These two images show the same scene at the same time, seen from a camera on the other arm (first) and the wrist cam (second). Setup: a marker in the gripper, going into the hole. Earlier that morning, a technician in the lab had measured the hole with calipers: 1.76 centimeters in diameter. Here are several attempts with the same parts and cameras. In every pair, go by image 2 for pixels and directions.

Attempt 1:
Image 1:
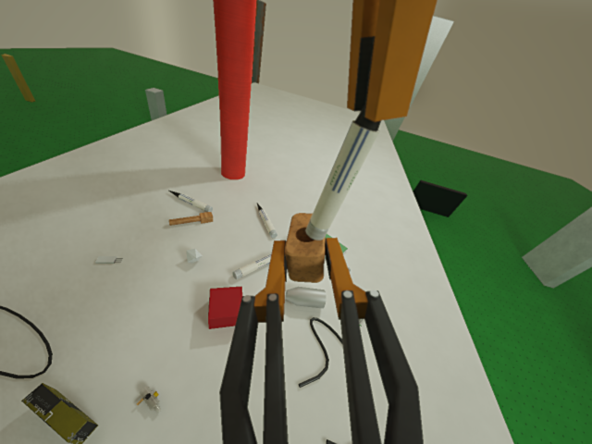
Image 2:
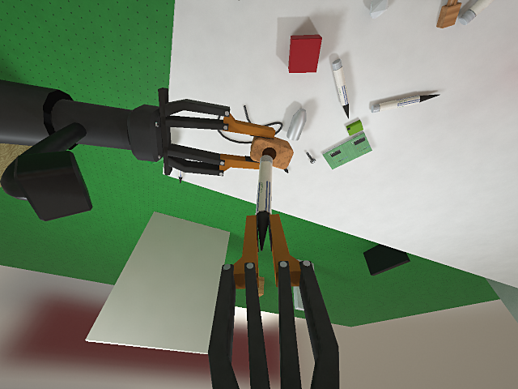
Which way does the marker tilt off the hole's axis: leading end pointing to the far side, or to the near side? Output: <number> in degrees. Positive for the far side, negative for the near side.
-18.1
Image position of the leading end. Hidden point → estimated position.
(266,159)
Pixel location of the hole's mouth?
(269,154)
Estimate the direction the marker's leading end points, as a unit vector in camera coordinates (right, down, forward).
[0.07, -0.78, 0.63]

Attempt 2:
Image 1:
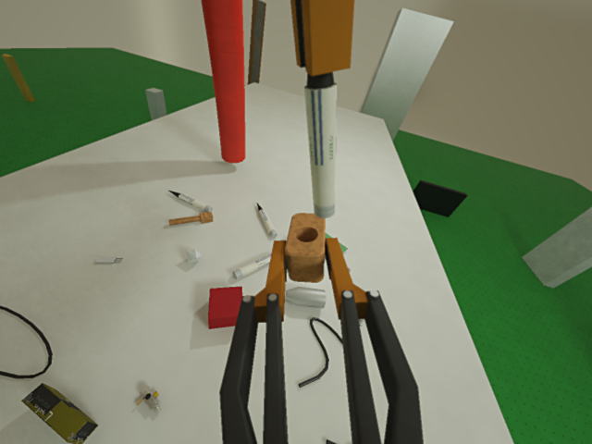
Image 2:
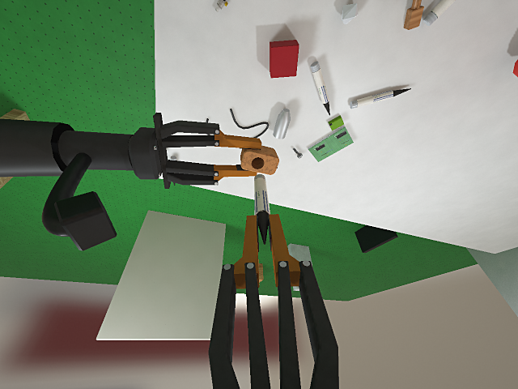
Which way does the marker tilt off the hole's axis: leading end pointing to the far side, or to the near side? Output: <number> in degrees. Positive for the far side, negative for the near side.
4.1
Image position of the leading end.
(259,178)
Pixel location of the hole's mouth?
(257,163)
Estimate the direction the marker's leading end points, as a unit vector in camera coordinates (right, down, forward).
[-0.02, -0.53, 0.85]
